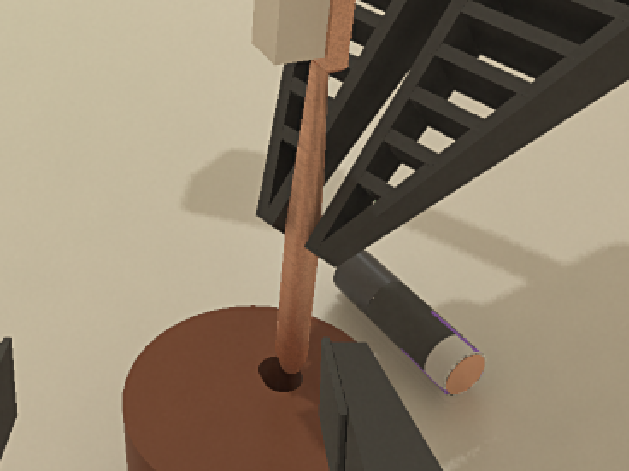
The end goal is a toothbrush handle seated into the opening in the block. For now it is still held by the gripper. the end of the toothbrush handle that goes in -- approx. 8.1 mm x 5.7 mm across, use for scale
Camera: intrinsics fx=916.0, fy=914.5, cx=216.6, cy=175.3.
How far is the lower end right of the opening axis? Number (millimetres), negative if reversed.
+1.9
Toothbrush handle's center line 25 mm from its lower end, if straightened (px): (294, 274)
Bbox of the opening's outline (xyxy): [258, 356, 302, 392]
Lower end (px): (289, 365)
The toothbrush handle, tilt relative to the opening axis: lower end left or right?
Left
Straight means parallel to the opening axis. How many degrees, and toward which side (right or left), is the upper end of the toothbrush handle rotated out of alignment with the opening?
2° to the right
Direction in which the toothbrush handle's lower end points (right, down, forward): [-0.03, 0.84, 0.54]
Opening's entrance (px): (280, 374)
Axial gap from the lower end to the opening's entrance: 2.8 mm
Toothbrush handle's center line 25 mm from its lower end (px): (298, 274)
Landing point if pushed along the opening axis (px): (289, 375)
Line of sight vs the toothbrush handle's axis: 46°
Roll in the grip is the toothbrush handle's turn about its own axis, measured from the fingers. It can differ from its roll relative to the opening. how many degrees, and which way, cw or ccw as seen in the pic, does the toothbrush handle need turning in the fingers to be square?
23° ccw
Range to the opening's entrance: 20.2 cm
